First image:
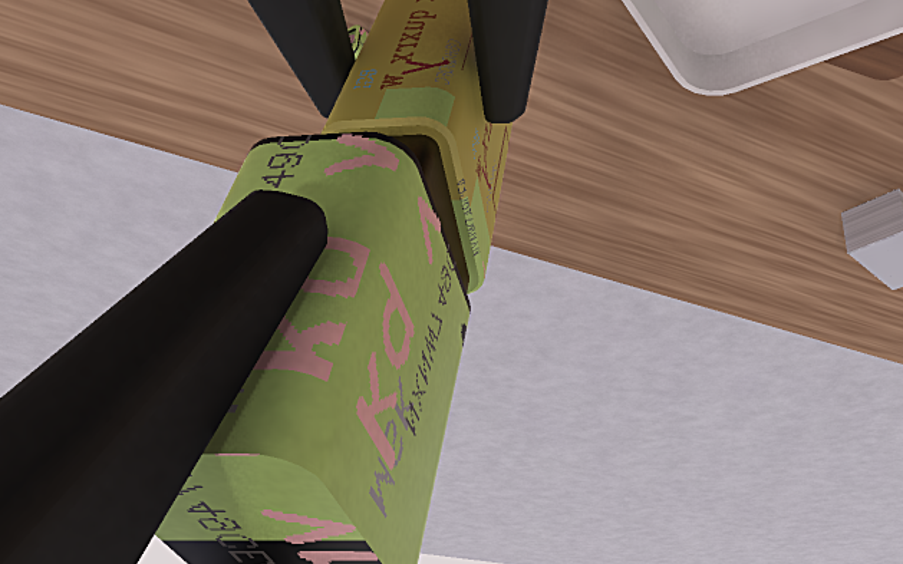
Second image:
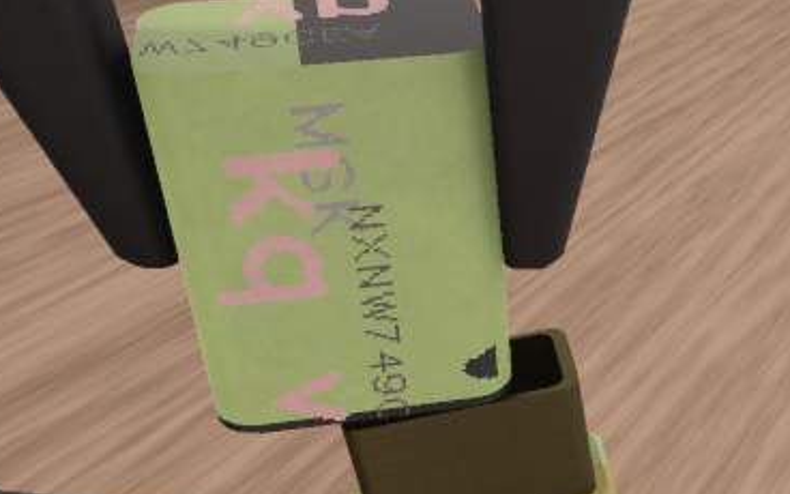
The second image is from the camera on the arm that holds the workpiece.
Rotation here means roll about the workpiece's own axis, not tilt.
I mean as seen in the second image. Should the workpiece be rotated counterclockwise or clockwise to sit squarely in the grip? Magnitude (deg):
Clockwise, 13.3°
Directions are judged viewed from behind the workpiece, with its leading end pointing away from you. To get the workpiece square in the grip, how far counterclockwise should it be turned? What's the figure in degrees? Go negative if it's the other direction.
-13.3
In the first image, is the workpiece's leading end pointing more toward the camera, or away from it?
Away
